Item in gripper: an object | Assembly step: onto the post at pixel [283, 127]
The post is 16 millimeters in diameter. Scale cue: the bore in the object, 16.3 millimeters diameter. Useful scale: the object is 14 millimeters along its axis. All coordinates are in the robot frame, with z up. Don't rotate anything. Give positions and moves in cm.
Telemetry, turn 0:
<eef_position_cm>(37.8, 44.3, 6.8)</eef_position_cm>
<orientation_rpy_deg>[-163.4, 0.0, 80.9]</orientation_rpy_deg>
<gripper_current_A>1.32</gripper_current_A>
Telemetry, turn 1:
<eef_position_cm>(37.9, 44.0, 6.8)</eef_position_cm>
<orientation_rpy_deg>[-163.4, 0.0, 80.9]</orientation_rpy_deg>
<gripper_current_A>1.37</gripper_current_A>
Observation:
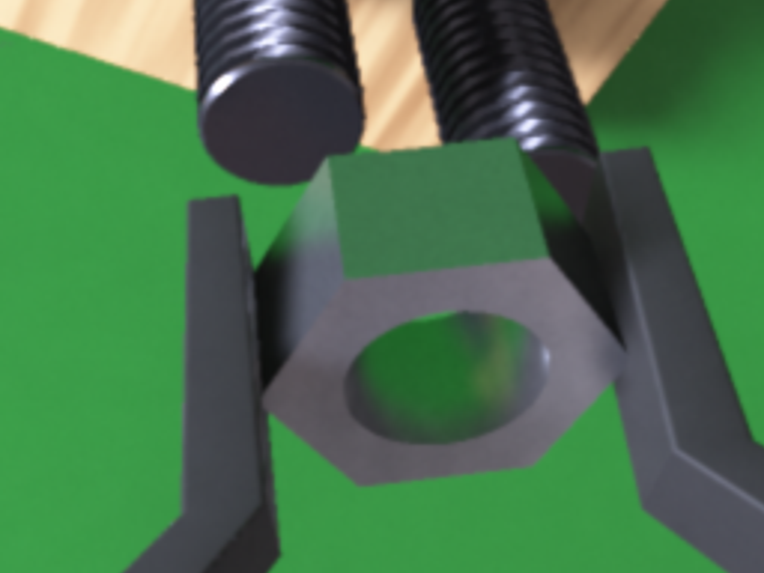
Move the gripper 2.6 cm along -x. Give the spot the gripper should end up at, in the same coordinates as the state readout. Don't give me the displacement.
(35.3, 44.0, 6.8)

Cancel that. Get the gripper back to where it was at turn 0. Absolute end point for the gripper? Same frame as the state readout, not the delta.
(37.8, 44.3, 6.8)

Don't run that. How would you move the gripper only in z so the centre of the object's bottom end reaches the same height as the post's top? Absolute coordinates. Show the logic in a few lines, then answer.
Now at (37.9, 44.0, 6.8)
Move by (0.0, 0.0, -1.5)
x: 37.9 + 0.0 = 37.9
y: 44.0 + 0.0 = 44.0
z: 6.8 - 1.5 = 5.3
So: (37.9, 44.0, 5.3)
